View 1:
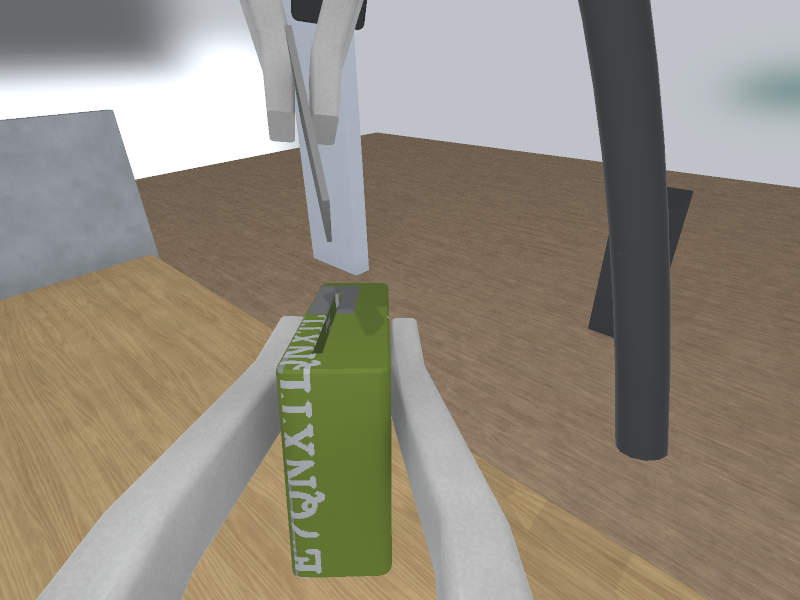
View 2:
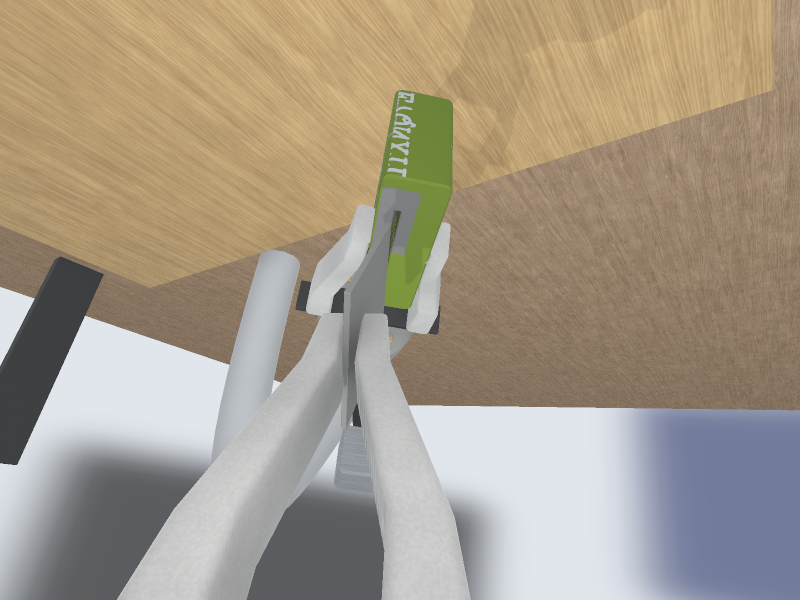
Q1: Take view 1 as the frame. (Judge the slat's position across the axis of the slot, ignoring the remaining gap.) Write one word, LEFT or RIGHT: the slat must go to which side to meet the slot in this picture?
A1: LEFT

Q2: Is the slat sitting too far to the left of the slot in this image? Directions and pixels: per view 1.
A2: No

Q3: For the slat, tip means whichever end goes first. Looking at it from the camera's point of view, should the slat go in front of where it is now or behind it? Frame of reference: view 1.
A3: front

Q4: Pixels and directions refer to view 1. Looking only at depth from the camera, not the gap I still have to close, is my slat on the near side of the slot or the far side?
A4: It's on the far side.

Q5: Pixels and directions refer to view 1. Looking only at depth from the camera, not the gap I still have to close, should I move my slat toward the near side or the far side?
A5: Toward the near side.

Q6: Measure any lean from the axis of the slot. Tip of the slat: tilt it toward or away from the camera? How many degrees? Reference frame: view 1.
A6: Away, 20°

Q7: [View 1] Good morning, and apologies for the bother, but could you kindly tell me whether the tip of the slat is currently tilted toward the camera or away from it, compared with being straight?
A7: Toward

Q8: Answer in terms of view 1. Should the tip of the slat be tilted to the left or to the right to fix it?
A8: The tip should be tilted to the left.
